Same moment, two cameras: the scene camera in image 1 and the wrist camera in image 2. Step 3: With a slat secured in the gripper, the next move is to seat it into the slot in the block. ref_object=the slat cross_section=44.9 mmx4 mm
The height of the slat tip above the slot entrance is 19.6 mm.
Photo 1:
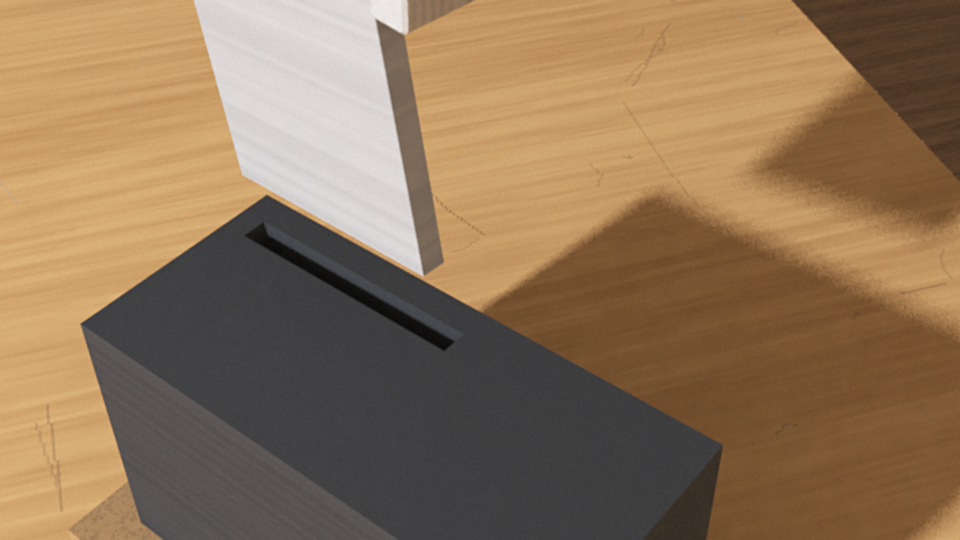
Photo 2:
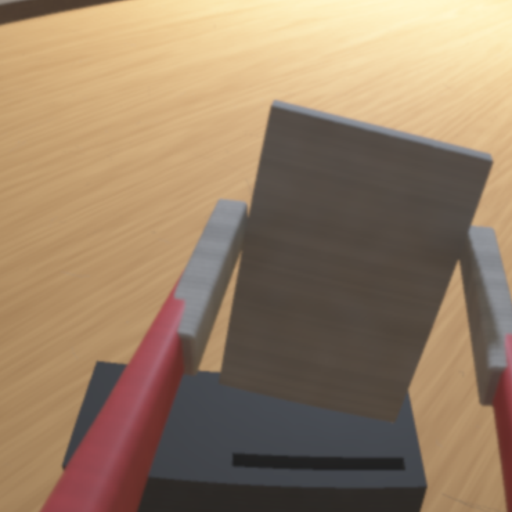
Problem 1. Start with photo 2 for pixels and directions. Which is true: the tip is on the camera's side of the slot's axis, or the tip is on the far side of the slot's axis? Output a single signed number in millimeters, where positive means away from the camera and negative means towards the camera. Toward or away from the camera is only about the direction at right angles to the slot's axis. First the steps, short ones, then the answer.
Photo 2: tip at [307, 400], slot at [319, 463]
Photo 1: tip at [336, 216], slot at [349, 282]
Let g be the gap along the axis, d the offset away from photo 2's camera, and s the offset to the right in photo 2
s ≈ -4.3 mm
In photo 2 it looks 15.7 mm out along the axis: 0.63 g + 0.77 d + 0.01 s = 15.7
In photo 1 it looks 10.3 mm out along the axis: 0.74 g - 0.41 d + 0.53 s = 10.3
Solving: g = 19.5 mm, d = 4.5 mm
=> +4.5
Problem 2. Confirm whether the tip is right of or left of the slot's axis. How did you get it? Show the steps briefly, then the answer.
Tip at [307, 400], slot at [319, 463]
Gap along the axis ≈ 19.6 mm
Pushed straight in, it lands at [303, 449]
Its miss has a component of 16.3 px left
Scale that way ≈ 3.78 px/mm
Offset = 16.3 / 3.78 = 4.3 mm
=> left
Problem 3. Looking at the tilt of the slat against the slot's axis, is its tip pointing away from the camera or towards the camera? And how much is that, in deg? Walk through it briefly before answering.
If it were straight, the slat would be seen about 45° from end-on
It's seen about 46° from end-on
Its back end leans 46 - 45 = 1° away from the camera, so its tip points towards the camera
=> towards, 1°
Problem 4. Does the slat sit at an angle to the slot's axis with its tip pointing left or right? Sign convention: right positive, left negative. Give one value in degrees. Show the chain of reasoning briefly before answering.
Tip at [307, 400]
50 mm back along its center line: [355, 232]
If it were straight, that would be at [321, 229]
The difference has a component of 33.3 px right
At about 4.8 px/mm, that's 33.3 / 4.8 = 6.9 mm
Its back end leans asin(6.9 / 50) = 8° that way, so its tip points left
=> -8
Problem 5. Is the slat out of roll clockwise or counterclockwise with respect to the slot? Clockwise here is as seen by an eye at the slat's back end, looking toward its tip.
clockwise
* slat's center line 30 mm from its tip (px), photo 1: [296, 42]
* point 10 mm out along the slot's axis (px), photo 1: [344, 237]
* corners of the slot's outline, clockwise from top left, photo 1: [243, 235], [263, 221], [463, 334], [444, 351]
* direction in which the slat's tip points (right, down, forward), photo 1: [0.12, 0.79, 0.60]
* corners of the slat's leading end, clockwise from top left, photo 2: [221, 373], [394, 412], [394, 423], [218, 384]
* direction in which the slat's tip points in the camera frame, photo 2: [-0.25, 0.90, 0.37]
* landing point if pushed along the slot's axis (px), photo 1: [347, 308]
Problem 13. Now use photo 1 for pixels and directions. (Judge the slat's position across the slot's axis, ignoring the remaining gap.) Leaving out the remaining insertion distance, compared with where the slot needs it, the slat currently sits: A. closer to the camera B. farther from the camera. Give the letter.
A
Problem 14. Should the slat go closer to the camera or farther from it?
Farther
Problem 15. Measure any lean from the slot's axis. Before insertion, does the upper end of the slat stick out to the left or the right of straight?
left
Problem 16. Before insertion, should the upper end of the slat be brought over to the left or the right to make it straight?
right
